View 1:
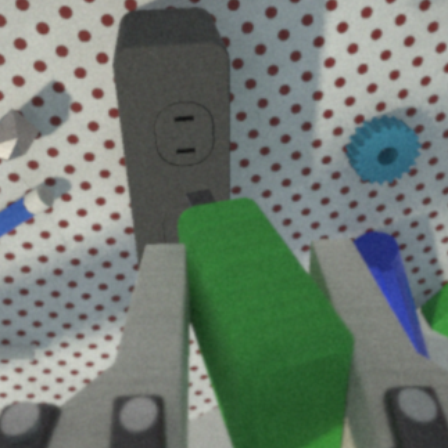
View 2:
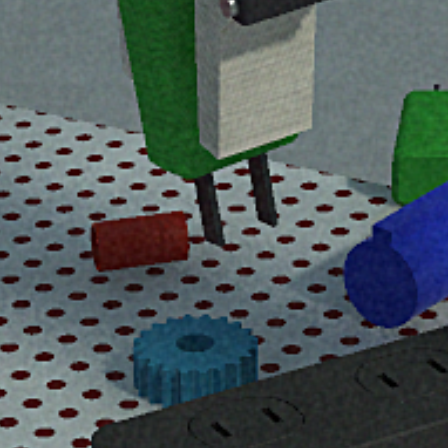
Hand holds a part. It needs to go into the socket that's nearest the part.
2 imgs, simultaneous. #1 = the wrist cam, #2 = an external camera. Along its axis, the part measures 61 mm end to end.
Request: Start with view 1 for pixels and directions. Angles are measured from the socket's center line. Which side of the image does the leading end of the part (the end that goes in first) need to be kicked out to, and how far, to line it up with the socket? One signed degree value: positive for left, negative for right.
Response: -10°

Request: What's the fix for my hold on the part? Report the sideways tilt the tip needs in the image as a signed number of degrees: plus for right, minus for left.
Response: 10°

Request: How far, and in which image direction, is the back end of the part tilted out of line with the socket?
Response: 10° to the right

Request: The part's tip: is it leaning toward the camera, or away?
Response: away

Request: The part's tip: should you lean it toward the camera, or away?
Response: toward

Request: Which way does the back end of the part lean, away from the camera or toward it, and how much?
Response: Toward the camera, 5 degrees.
